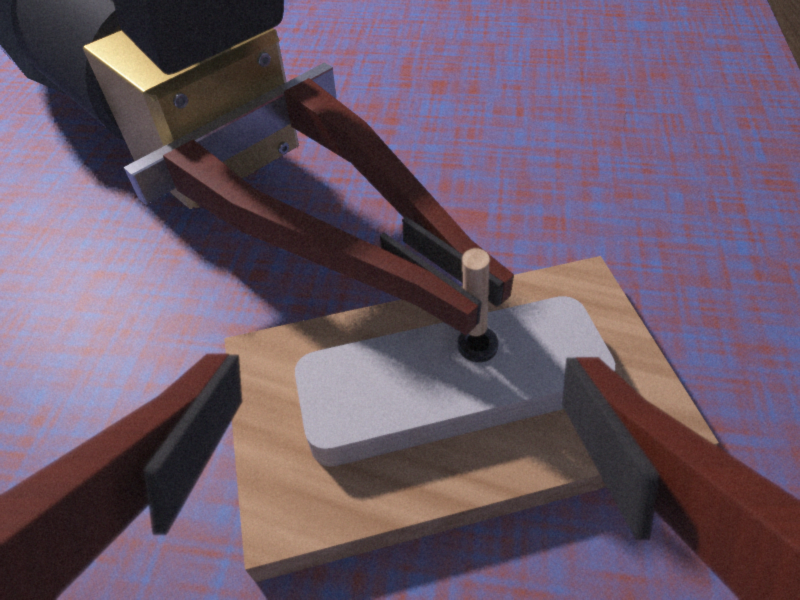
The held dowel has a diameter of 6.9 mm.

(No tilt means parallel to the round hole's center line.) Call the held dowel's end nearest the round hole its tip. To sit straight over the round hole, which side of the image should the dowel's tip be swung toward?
Left
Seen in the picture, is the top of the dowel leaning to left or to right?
left
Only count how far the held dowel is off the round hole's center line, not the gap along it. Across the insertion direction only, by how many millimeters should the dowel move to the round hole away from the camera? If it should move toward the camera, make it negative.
-0.9 mm
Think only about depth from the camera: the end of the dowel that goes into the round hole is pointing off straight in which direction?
Away from the camera
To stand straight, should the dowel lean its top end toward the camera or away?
away
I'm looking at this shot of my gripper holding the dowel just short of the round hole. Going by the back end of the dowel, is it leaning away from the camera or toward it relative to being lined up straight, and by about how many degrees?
Toward the camera, 5°
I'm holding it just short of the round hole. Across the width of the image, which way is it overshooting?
To the left.
